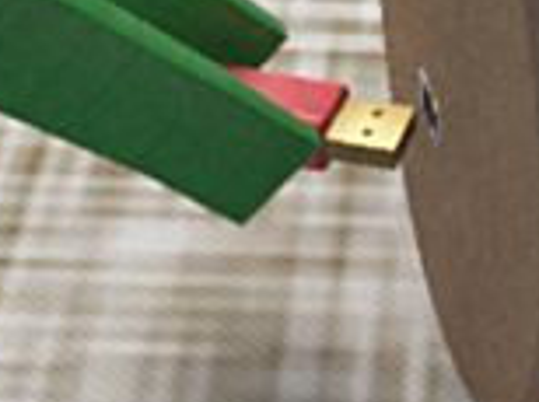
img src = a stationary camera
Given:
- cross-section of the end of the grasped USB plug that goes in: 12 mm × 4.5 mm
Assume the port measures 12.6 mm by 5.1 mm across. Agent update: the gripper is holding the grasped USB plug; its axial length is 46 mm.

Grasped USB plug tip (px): (406, 139)
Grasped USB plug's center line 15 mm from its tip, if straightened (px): (315, 150)
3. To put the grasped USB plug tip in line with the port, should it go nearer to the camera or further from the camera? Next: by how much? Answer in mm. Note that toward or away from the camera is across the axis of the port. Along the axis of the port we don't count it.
Unclear from this view: somewhere between 9 mm nearer and 4 mm further. A closer look or another angle would help.
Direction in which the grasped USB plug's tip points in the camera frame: [0.96, 0.13, -0.24]
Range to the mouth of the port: 34.5 cm
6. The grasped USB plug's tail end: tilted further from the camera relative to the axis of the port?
Yes
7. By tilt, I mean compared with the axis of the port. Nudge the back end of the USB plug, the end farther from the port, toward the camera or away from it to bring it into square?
Toward the camera
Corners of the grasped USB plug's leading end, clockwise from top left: (416, 107), (417, 129), (395, 172), (394, 149)
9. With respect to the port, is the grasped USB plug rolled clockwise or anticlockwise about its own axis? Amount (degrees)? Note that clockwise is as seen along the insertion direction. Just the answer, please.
0°
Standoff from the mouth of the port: 4 mm
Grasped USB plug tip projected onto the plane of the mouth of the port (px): (430, 136)
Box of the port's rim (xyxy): [421, 73, 439, 144]
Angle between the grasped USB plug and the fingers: 53°
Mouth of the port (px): (430, 108)
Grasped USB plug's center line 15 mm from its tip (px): (319, 125)
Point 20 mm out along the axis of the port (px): (308, 124)
